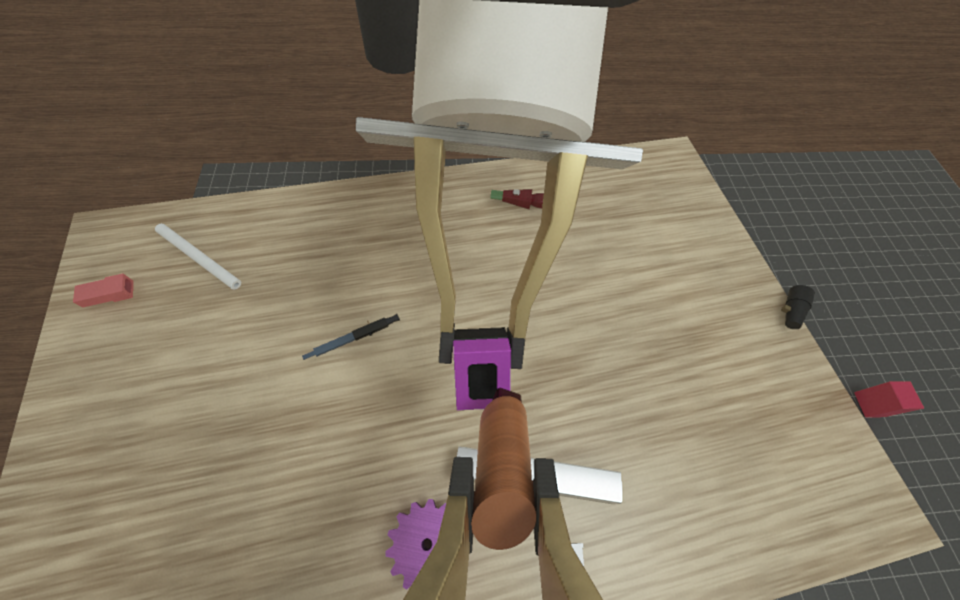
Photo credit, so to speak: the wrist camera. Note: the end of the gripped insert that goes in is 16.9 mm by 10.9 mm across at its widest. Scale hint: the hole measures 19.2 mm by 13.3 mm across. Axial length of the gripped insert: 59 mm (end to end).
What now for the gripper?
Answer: Tilt the gripped insert's rear end 5.5° right and 4.4° away from the camera, pivoting on its leading end. Turn it 21.2° counterclockwise, as seen from its rear end. Move the gripped insert 0.7 cm left and 0.5 cm toward the camera. Then guide it straight in.

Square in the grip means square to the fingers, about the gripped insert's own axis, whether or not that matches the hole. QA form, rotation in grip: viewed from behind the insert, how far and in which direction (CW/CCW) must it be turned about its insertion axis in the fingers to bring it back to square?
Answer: 21.2° CCW

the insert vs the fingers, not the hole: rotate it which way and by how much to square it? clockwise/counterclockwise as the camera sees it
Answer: counterclockwise, 21.2°

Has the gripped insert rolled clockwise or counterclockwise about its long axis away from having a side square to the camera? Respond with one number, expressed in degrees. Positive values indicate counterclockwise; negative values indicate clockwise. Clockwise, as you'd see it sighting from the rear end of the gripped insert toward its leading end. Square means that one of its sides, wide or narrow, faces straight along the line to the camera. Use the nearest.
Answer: -21.2
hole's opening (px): (482, 381)
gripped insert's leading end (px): (503, 405)
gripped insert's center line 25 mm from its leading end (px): (503, 444)
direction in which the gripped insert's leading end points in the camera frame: [0.05, -0.34, 0.94]
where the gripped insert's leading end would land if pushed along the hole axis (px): (500, 388)
